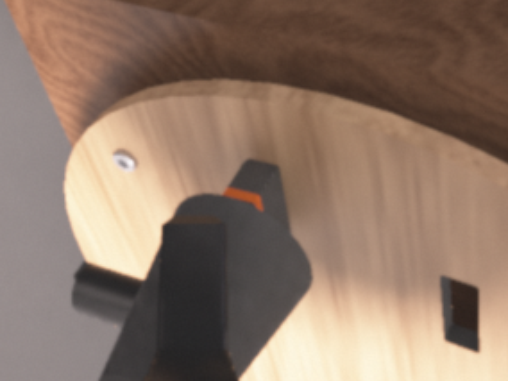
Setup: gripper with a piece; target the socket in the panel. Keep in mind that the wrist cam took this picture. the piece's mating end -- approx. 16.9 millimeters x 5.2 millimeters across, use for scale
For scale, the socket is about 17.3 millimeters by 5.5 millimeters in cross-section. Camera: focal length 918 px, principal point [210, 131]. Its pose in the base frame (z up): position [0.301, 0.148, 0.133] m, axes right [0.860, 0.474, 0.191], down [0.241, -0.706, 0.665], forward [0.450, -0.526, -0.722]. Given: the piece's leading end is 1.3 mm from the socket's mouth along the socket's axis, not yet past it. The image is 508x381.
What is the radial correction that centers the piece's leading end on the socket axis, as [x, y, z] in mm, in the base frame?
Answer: [25.0, 2.1, 18.6]
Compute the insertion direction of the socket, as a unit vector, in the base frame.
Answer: [0.51, 0.45, -0.73]
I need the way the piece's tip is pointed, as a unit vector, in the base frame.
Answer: [0.51, 0.36, -0.78]
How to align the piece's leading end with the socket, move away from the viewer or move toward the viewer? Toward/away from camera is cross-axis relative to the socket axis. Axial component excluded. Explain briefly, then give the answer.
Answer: Tip at [270, 201], socket at [460, 315]
Gap along the axis ≈ 1.3 mm
Pushed straight in, it lands at [275, 194]
Its miss has a component of 13.8 px toward the viewer
Scale that way ≈ 3.54 px/mm
Offset = 13.8 / 3.54 = 3.9 mm
Answer: away
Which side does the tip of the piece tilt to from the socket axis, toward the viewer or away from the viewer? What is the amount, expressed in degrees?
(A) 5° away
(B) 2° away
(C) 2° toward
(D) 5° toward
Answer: A
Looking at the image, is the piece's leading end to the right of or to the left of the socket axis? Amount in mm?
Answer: left, 31.0 mm
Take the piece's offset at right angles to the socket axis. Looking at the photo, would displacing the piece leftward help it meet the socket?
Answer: No
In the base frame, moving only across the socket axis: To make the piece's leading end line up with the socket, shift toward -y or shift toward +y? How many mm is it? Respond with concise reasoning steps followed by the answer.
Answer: Move to the right ≈ 31.0 mm, along [0.75, 0.18, 0.63]
Move away from the viewer ≈ 3.9 mm, along [0.41, -0.88, -0.25]
y: 31.0 × 0.18 + 3.9 × -0.88 = 2.1 mm
Answer: +y, 2.1 mm
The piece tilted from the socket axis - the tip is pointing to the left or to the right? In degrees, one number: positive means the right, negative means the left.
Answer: -3
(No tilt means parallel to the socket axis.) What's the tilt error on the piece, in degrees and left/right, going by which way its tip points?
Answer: 3° left
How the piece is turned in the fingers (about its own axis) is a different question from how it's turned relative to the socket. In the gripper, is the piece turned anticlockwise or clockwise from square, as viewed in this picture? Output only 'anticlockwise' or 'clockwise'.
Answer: anticlockwise
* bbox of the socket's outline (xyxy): [439, 274, 480, 354]
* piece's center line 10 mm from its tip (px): [240, 251]
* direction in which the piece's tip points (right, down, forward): [0.46, -0.65, 0.61]
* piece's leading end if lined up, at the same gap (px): [457, 323]
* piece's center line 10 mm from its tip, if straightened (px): [236, 252]
